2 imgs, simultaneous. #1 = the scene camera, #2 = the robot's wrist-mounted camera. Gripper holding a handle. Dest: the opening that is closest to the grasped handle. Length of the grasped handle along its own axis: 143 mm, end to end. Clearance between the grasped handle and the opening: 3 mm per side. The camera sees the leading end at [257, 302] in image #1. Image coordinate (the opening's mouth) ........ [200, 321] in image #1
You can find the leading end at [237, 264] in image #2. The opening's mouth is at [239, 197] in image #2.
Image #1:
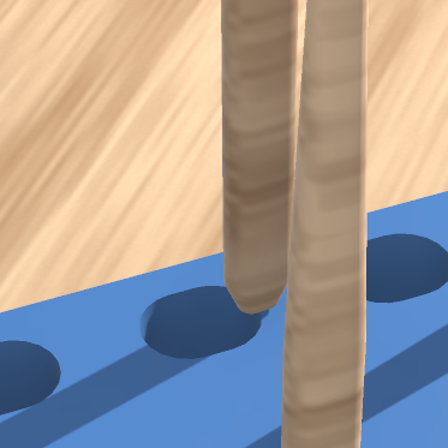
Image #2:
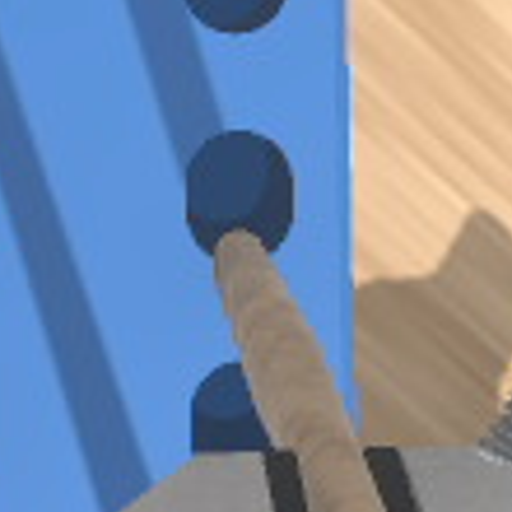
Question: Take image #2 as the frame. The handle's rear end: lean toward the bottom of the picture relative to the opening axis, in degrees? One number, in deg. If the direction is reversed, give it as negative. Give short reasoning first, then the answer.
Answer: Leading end at [237, 264]
50 mm back along its center line: [279, 358]
If it were straight, that would be at [279, 358]
The difference has a component of 0.0 px toward the bottom of the picture
At about 12.77 px/mm, that's 0.0 / 12.77 = 0.0 mm
Its rear end leans asin(0.0 / 50) = 0° that way
Answer: 0
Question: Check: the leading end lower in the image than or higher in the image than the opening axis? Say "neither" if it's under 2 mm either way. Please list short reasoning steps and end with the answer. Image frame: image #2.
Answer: Leading end at [237, 264], opening at [239, 197]
Gap along the axis ≈ 0.8 mm
Pushed straight in, it lands at [237, 262]
Its miss has a component of 65.9 px toward the bottom of the picture
Scale that way ≈ 9.58 px/mm
Offset = 65.9 / 9.58 = 6.9 mm
Answer: lower
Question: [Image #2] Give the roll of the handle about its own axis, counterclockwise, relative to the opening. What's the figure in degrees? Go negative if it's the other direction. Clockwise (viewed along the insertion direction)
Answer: 4
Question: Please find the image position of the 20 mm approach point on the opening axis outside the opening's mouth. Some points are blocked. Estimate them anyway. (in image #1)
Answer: [197, 181]
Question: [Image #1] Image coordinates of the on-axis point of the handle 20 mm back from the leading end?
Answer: [258, 161]
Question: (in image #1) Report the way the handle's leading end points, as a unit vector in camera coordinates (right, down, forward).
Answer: [0.04, 0.74, 0.67]
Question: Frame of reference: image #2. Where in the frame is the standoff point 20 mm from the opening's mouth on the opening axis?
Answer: [253, 221]
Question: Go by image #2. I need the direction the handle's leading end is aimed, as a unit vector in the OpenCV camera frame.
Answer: [-0.02, 0.01, 1.00]
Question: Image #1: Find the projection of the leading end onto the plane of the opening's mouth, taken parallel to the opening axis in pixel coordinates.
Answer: [257, 307]
